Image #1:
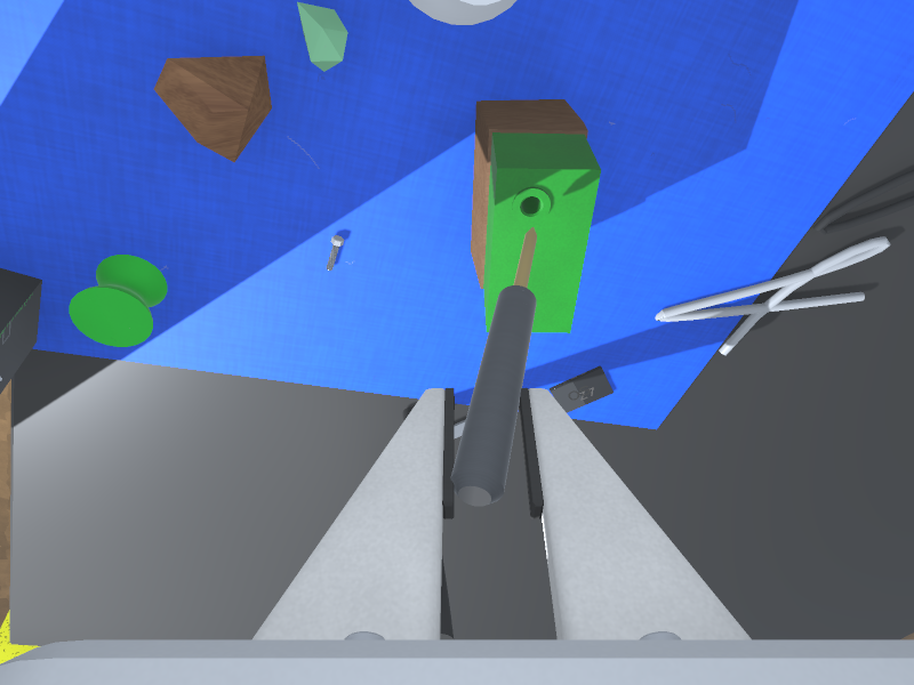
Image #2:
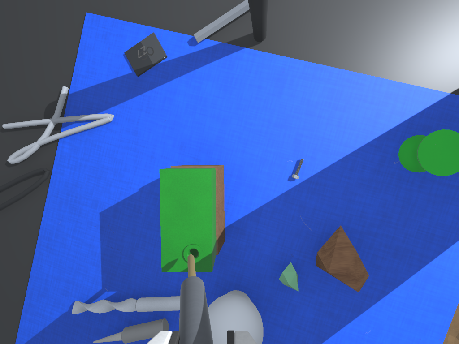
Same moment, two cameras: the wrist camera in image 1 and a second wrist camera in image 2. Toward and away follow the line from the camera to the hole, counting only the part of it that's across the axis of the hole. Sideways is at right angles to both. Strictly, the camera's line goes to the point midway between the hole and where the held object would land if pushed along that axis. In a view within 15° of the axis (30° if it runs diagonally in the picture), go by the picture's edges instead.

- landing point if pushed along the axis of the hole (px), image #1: (530, 215)
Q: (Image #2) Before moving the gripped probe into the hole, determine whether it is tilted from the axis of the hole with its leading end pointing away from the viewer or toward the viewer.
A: away
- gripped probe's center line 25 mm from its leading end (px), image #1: (523, 271)
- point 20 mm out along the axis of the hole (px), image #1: (538, 237)
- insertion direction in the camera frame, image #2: [0.03, -0.05, 1.00]
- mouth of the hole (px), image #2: (193, 254)
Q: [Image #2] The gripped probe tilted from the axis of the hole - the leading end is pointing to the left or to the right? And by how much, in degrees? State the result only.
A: 10 deg left
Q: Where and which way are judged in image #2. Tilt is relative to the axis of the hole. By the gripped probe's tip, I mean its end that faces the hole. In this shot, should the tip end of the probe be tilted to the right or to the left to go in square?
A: It should be tilted to the right.
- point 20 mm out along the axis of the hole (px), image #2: (186, 268)
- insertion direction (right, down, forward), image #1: [0.00, -0.64, 0.76]
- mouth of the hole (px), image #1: (531, 206)
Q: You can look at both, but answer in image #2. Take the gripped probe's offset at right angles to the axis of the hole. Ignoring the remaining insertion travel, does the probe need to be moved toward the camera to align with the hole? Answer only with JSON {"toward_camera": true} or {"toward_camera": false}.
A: {"toward_camera": false}
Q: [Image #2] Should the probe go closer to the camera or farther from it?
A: Farther
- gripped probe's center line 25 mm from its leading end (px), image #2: (191, 273)
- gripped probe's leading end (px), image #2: (190, 254)
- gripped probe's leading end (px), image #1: (533, 227)
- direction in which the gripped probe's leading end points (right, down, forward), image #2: [-0.18, -0.03, 0.98]
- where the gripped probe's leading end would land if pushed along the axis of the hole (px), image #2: (193, 249)
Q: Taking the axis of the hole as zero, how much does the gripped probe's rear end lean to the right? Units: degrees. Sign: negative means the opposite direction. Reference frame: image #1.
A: -12
